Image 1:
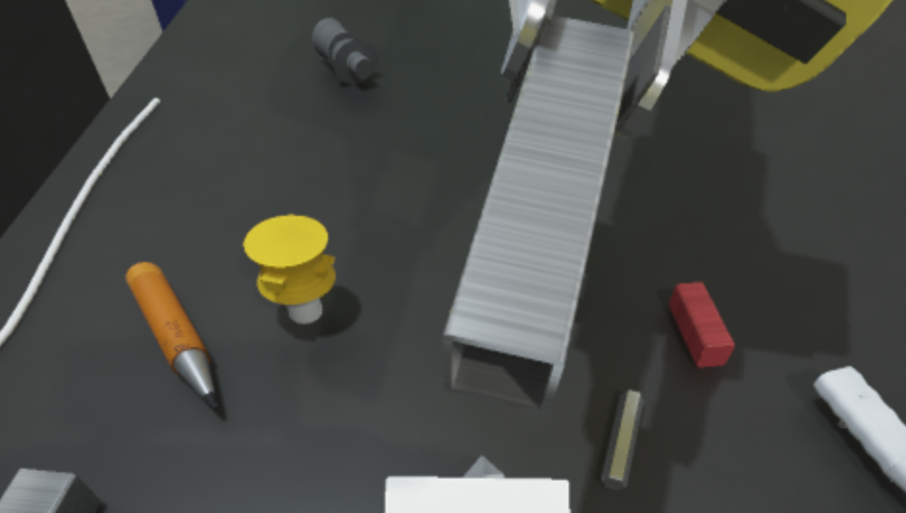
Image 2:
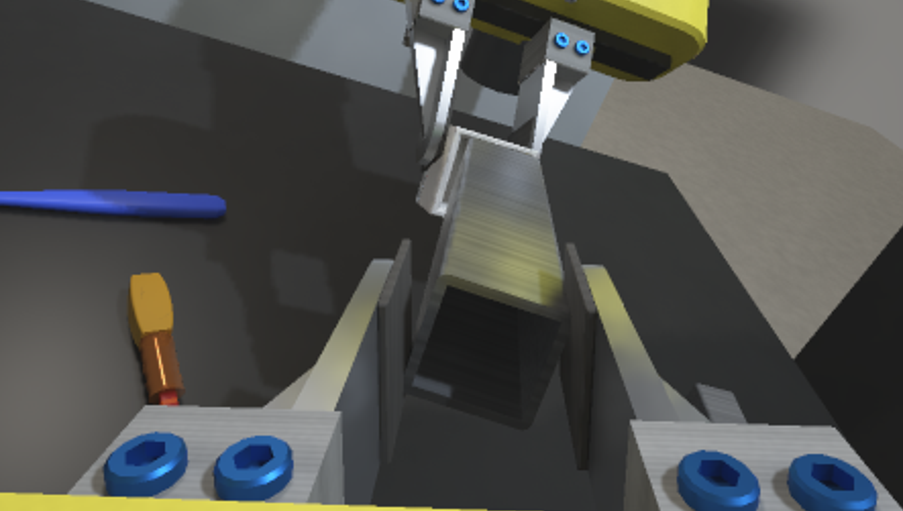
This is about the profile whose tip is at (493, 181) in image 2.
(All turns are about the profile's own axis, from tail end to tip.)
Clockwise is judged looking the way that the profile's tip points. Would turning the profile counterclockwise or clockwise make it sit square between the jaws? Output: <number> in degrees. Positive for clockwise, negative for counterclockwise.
-17.6
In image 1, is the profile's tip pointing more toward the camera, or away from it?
toward
